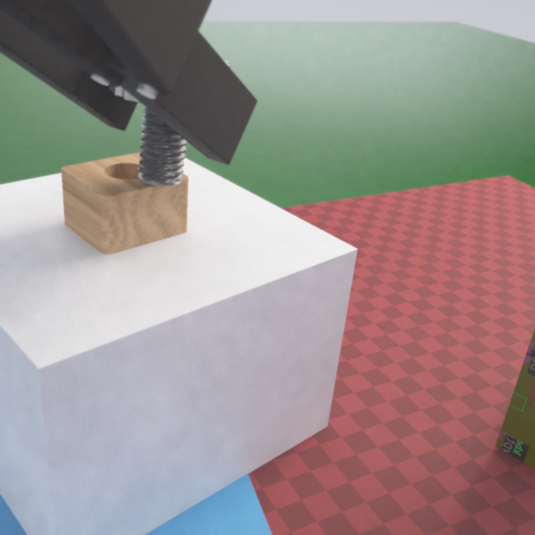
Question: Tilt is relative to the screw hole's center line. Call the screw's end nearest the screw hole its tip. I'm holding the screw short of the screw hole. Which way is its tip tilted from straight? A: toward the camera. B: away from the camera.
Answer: A

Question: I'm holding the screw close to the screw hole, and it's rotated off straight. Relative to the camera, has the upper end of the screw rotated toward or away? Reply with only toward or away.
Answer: away

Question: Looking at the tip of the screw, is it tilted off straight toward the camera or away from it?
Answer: Toward

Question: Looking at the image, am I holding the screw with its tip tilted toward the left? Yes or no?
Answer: Yes

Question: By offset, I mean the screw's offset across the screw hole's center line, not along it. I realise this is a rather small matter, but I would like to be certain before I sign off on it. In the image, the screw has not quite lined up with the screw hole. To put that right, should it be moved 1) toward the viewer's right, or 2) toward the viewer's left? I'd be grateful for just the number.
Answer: 2

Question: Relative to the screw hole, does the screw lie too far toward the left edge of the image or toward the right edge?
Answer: It lies too far toward the right edge.

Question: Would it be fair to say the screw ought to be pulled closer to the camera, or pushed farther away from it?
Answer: pushed

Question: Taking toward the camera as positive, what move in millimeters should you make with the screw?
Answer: -10.5 mm
